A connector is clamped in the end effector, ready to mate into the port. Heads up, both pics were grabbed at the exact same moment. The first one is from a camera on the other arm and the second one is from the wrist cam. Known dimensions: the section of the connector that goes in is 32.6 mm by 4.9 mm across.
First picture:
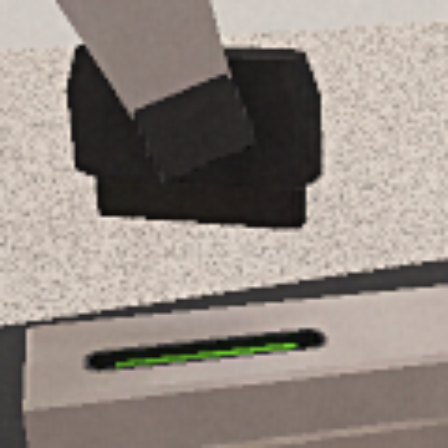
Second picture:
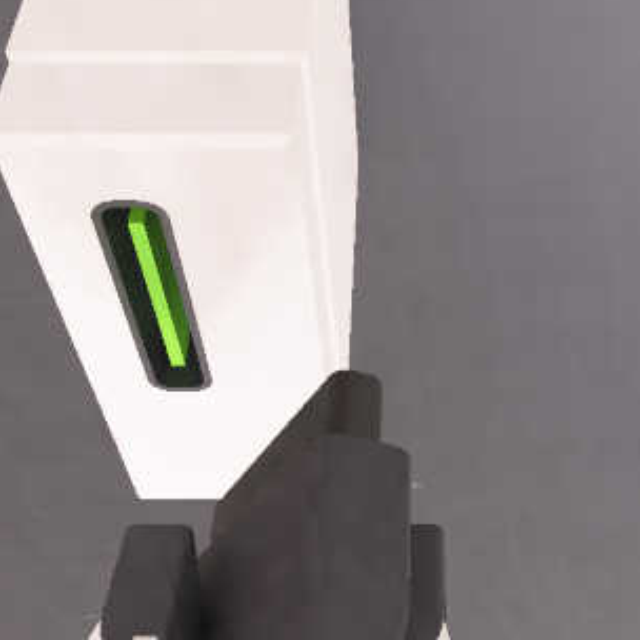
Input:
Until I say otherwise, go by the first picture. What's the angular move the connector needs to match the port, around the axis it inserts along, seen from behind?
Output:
27 degrees counterclockwise
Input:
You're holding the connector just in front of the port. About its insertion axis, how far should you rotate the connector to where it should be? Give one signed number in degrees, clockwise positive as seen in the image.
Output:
-27°
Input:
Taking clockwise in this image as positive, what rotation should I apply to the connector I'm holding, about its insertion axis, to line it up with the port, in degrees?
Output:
-27°
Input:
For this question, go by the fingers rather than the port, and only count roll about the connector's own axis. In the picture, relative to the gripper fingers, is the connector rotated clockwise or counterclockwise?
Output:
It's rotated clockwise.
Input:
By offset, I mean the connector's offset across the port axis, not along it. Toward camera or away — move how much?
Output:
15 mm toward the camera.
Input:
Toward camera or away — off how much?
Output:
15 mm away from the camera.
